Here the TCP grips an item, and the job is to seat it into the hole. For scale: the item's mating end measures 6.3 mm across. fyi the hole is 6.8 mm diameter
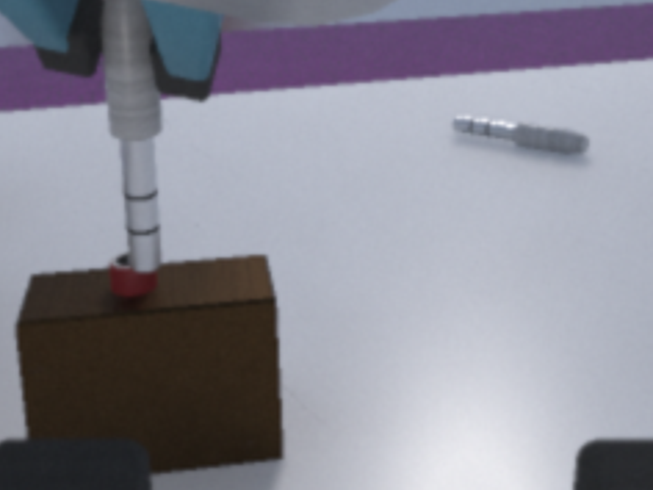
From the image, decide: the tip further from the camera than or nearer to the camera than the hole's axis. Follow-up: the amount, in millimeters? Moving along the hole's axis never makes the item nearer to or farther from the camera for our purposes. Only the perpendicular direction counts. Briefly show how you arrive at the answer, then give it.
Tip at (146, 267), hole at (132, 259)
Gap along the axis ≈ 0.5 mm
Pushed straight in, it lands at (146, 269)
Its miss has a component of 11.5 px nearer to the camera
Scale that way ≈ 1.92 px/mm
Offset = 11.5 / 1.92 = 6.0 mm
Answer: nearer, 6.0 mm
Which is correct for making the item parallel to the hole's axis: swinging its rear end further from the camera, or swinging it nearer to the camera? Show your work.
If it were straight, the item would be seen about 67° from end-on
It's seen about 58° from end-on
Its rear end leans 67 - 58 = 9° nearer to the camera, so its tip points further from the camera
Answer: further
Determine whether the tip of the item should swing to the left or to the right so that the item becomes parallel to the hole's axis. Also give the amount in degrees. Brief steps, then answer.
Tip at (146, 267)
50 mm back along its center line: (128, 28)
If it were straight, that would be at (126, 17)
The difference has a component of 0.8 px to the right
At about 5.58 px/mm, that's 0.8 / 5.58 = 0.1 mm
Its rear end leans asin(0.1 / 50) = 0° that way
Answer: 0°
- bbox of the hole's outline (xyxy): [115, 252, 149, 266]
